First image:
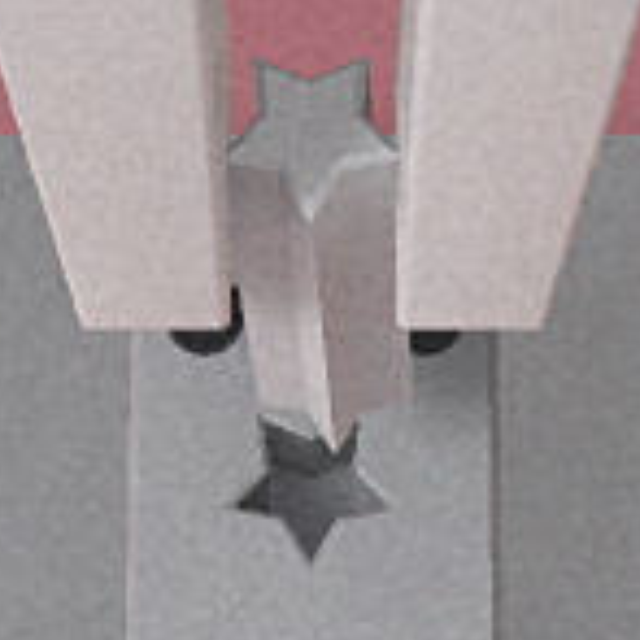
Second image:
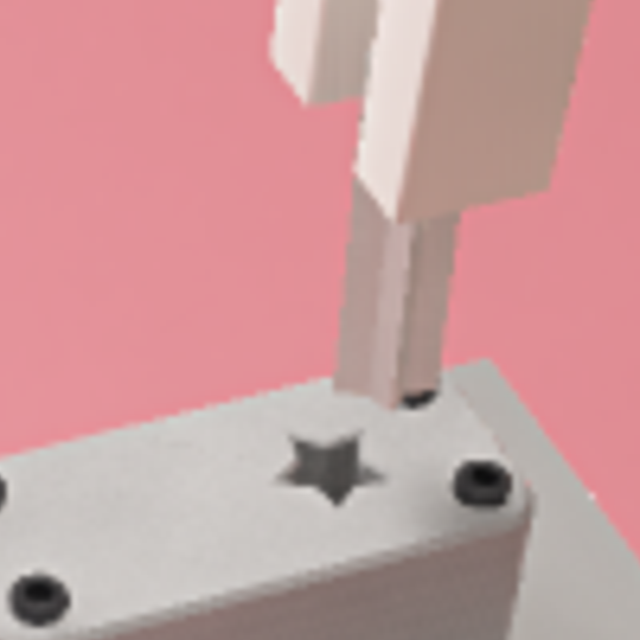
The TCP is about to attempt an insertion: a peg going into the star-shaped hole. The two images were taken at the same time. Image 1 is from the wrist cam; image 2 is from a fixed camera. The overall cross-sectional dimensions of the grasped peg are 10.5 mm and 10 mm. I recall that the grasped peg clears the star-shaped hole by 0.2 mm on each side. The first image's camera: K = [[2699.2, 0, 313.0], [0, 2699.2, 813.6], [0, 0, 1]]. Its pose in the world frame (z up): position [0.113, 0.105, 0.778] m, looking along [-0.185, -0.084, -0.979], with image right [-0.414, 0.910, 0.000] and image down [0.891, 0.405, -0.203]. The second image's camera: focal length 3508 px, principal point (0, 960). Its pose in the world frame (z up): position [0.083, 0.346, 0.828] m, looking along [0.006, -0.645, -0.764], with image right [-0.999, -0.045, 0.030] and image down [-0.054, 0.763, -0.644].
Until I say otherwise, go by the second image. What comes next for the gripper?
Move the peg 4 mm left. Then push it straight in.
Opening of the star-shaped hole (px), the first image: (311, 480)
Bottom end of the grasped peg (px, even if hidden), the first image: (335, 382)
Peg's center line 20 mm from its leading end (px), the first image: (324, 267)
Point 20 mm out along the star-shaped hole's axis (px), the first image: (311, 382)
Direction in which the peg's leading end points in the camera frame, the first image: [0.04, 0.20, 0.98]
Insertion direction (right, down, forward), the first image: [0.00, 0.20, 0.98]
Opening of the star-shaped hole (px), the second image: (332, 466)
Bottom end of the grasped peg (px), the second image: (382, 383)
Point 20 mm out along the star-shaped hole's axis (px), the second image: (353, 310)
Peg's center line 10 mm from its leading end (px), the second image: (391, 301)
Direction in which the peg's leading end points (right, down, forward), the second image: [-0.01, 0.67, 0.74]
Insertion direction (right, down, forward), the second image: [-0.03, 0.64, 0.76]
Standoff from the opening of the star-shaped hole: 11 mm
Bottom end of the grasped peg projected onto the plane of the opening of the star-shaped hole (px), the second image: (369, 469)
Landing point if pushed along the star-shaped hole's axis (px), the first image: (334, 437)
